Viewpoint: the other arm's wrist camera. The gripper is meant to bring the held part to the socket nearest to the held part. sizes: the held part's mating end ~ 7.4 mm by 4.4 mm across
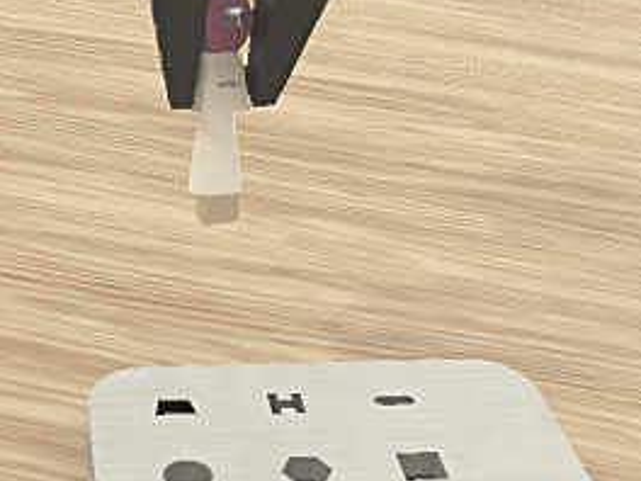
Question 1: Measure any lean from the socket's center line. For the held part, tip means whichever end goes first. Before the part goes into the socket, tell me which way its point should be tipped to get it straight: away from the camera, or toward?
Away
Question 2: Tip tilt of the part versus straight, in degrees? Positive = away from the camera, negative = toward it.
-15.5°
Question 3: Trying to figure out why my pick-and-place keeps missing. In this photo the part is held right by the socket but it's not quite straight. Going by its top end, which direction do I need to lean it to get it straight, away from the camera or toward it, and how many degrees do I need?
Toward the camera, 15.5°
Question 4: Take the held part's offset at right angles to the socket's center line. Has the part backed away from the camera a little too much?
No
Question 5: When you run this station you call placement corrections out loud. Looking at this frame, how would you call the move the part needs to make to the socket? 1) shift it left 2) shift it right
1
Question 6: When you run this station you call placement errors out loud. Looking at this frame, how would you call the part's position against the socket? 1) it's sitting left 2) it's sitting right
2
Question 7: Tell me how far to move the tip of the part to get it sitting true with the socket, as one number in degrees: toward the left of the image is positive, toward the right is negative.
3.8°
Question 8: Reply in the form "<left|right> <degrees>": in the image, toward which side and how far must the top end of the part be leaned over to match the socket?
right 3.8
